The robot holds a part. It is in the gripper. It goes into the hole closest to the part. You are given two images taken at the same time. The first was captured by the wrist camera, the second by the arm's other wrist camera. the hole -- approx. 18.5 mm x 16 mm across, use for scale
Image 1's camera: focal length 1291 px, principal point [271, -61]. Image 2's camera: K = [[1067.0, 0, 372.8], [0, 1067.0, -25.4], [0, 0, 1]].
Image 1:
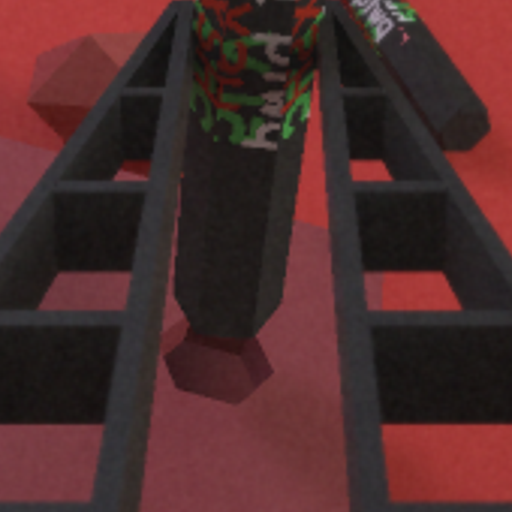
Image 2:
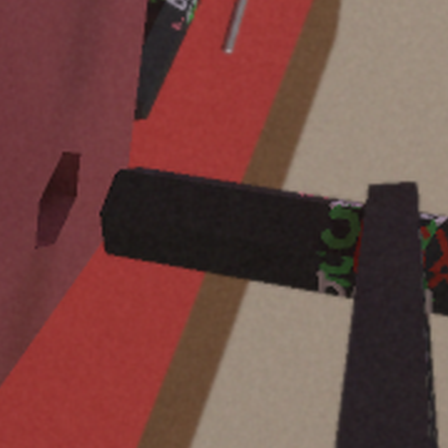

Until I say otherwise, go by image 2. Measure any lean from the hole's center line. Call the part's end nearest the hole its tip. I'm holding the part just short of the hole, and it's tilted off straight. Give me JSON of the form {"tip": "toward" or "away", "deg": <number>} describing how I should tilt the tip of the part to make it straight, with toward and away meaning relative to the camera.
{"tip": "toward", "deg": 10}

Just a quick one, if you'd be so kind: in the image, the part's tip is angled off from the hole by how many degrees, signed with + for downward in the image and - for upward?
+4°

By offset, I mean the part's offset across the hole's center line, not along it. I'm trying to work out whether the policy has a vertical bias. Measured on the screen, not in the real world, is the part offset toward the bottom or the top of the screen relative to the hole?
Top

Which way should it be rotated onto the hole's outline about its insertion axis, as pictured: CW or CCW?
CW

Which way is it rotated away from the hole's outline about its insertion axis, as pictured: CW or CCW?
CCW

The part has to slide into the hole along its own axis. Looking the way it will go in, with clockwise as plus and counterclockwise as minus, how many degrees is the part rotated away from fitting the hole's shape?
-5°
